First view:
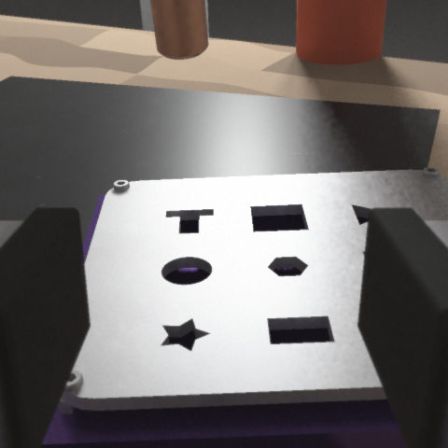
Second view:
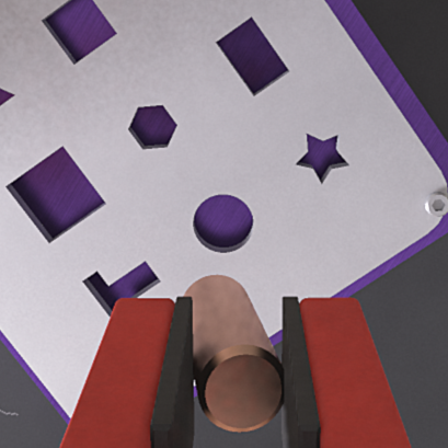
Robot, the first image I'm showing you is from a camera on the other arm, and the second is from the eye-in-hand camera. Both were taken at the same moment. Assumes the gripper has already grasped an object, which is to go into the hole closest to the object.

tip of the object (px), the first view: (183, 50)
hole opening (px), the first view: (186, 270)
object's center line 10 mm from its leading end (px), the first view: (178, 8)
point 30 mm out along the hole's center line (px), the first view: (179, 181)
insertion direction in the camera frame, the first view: [0.04, 0.83, 0.56]
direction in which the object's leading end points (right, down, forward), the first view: [0.06, 0.73, 0.68]
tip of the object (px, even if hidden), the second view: (214, 307)
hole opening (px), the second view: (223, 223)
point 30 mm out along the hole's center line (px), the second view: (220, 262)
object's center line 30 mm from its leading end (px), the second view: (237, 374)
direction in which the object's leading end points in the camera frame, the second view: [-0.13, -0.11, 0.99]
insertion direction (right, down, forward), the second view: [0.02, -0.17, 0.98]
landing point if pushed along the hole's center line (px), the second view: (223, 206)
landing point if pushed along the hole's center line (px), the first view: (198, 274)
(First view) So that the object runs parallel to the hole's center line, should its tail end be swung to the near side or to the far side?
far side
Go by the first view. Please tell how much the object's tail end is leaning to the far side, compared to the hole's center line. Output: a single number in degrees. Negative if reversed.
-9
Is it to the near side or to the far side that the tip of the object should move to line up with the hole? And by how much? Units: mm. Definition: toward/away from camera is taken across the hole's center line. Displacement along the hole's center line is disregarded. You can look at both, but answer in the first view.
far side, 3 mm
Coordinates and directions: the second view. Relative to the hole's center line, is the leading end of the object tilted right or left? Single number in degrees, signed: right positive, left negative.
-8
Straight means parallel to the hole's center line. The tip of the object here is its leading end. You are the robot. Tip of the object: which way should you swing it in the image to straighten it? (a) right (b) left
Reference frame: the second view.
a
